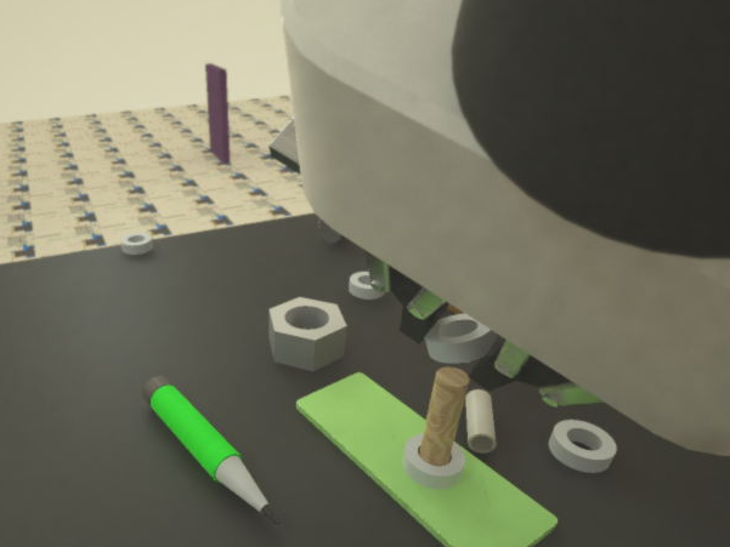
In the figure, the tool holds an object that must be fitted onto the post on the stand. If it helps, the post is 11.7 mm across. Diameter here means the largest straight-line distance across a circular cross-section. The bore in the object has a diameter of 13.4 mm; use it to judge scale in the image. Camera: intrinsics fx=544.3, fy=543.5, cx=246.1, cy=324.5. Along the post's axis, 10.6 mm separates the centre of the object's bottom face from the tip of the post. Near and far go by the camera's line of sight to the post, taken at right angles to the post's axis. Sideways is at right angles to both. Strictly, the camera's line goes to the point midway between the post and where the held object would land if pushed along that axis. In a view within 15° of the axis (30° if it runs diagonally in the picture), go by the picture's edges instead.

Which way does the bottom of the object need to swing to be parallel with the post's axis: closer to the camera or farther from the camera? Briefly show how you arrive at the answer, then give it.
Bottom at (462, 347)
10 mm back along its center line: (456, 323)
If it were straight, that would be at (467, 324)
The difference has a component of 0.8 px farther from the camera
At about 1.44 px/mm, that's 0.8 / 1.44 = 0.6 mm
Its tail end leans asin(0.6 / 10) = 3° that way, so its bottom points closer to the camera
=> farther

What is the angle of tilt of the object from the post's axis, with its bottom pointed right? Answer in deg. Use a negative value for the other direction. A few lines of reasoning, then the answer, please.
Bottom at (462, 347)
10 mm back along its center line: (456, 323)
If it were straight, that would be at (467, 324)
The difference has a component of 11.1 px left
At about 3.02 px/mm, that's 11.1 / 3.02 = 3.7 mm
Its tail end leans asin(3.7 / 10) = 22° that way, so its bottom points right
=> 22

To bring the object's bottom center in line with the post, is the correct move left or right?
left

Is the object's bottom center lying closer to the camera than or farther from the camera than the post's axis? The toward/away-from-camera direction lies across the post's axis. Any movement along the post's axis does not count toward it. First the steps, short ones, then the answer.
Bottom at (462, 347), post at (452, 376)
Gap along the axis ≈ 10.6 mm
Pushed straight on, it lands at (457, 370)
Its miss has a component of 6.9 px farther from the camera
Scale that way ≈ 1.57 px/mm
Offset = 6.9 / 1.57 = 4.4 mm
=> farther
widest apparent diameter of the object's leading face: 70 px
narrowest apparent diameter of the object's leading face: 30 px
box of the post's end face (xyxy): [436, 367, 469, 386]
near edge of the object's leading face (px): (457, 363)
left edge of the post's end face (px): (436, 372)
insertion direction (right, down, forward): [0.02, 0.84, 0.54]
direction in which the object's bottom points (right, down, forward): [0.33, 0.89, 0.33]
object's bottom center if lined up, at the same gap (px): (458, 353)
